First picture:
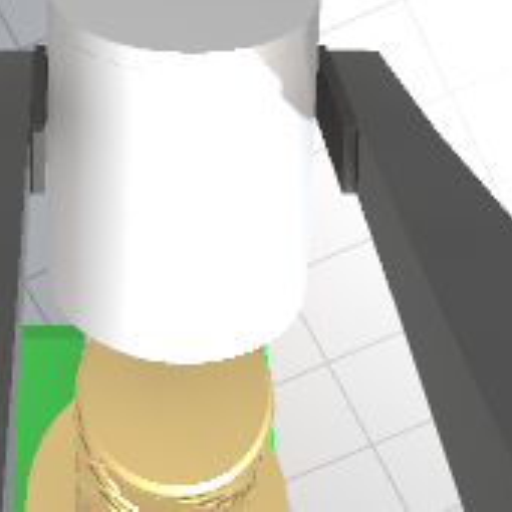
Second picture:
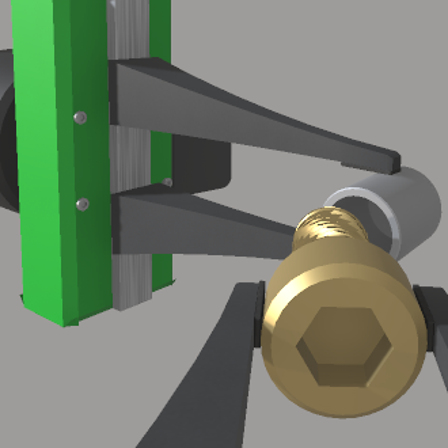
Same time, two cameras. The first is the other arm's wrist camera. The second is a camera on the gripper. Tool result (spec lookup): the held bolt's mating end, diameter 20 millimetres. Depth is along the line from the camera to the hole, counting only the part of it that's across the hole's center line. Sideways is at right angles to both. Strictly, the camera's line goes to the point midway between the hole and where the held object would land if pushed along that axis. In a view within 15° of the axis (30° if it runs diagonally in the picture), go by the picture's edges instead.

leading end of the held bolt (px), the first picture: (175, 386)
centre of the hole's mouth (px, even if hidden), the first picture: (176, 276)
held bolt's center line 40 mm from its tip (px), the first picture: (157, 503)
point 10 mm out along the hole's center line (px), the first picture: (174, 361)
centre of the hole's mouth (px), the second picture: (357, 232)
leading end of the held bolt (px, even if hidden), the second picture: (329, 241)
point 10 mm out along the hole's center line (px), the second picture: (340, 242)
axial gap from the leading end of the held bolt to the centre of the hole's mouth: 10 mm
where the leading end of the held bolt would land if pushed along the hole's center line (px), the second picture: (347, 231)
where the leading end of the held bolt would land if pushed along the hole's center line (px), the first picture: (177, 296)
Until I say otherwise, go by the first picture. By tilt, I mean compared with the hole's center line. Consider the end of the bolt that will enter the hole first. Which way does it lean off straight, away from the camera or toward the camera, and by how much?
Toward the camera, 31.0°
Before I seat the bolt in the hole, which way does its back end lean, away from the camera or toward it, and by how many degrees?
Away from the camera, by 31.0 degrees.
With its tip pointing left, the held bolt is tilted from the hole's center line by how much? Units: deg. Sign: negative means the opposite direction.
-2.5
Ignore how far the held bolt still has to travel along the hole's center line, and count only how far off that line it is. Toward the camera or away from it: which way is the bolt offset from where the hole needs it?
Toward
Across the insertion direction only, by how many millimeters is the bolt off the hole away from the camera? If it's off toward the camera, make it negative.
-3 mm
